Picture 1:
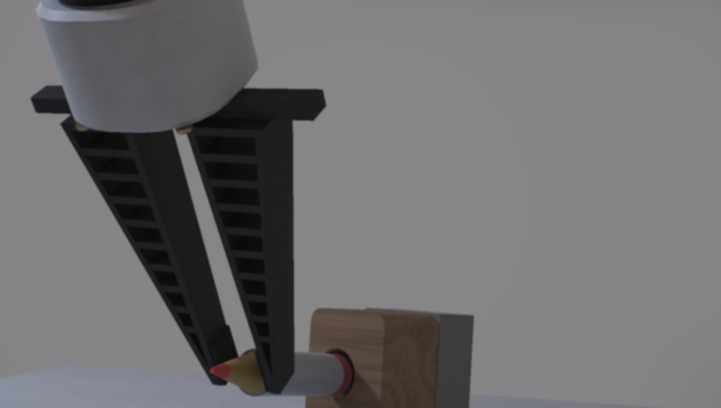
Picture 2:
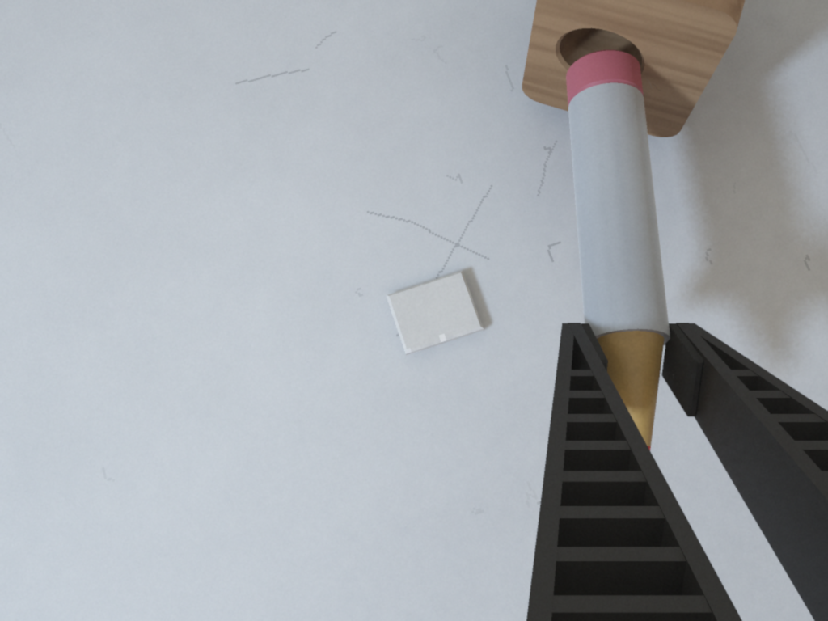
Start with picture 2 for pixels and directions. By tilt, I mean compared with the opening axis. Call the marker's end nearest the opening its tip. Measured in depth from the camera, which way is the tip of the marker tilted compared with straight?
Away from the camera
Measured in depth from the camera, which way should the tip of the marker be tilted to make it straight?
Toward the camera
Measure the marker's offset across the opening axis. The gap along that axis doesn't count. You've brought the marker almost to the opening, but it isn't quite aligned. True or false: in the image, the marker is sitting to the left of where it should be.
False
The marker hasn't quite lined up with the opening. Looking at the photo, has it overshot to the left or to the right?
It has overshot to the right.
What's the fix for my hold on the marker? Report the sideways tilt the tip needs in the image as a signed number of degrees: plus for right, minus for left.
19.3°
